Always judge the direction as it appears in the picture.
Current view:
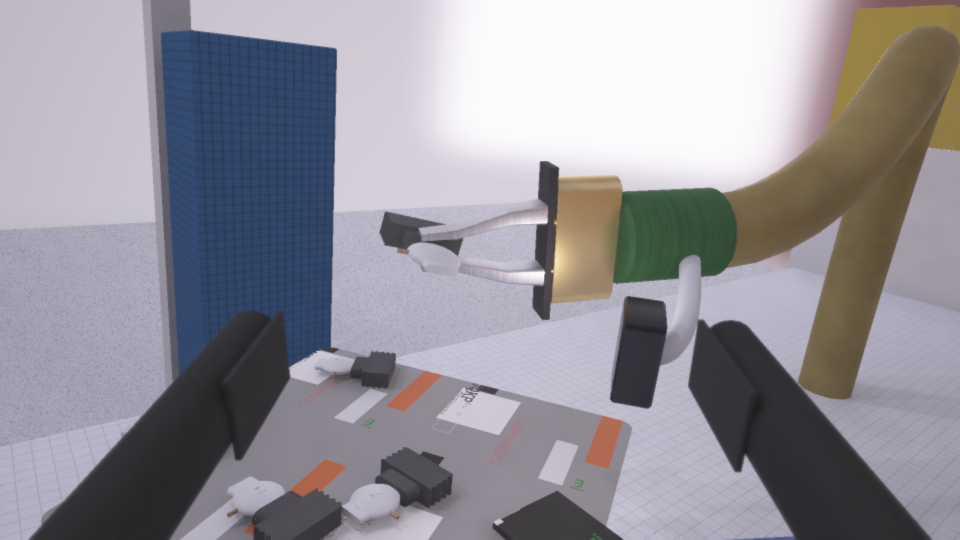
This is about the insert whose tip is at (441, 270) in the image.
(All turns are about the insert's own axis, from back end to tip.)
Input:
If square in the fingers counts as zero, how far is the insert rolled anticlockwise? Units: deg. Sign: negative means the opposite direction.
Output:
-16

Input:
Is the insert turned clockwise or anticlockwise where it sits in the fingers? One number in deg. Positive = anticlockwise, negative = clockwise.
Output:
-16
